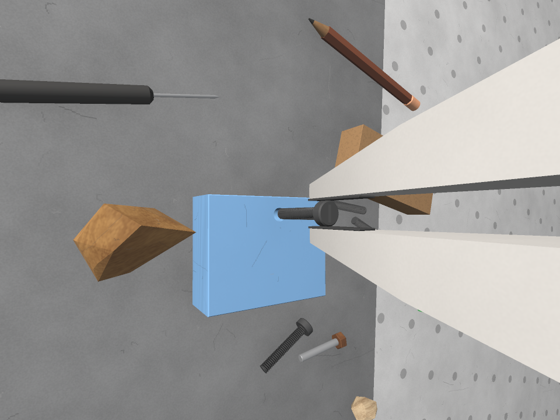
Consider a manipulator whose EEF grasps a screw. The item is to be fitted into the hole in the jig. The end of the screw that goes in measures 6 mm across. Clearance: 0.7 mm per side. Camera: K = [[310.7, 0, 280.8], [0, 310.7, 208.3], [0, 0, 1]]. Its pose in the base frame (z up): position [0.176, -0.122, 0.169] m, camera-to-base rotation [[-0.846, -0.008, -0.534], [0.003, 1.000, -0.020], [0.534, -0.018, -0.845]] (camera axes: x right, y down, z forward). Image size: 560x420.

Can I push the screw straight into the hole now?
Yes. It's lined up and straight, so push it straight in.

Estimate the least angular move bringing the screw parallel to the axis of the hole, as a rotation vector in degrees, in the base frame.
[0, 0, 0]

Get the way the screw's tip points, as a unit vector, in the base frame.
[0.00, 0.00, -1.00]

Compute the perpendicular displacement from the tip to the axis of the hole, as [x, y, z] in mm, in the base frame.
[-0.2, 0.5, 0.0]
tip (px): [281, 213]
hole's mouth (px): [279, 214]
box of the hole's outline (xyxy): [273, 207, 285, 221]
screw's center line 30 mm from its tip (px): [317, 213]
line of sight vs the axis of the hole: 32 degrees
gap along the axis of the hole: 2.7 mm
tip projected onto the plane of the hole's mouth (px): [279, 213]
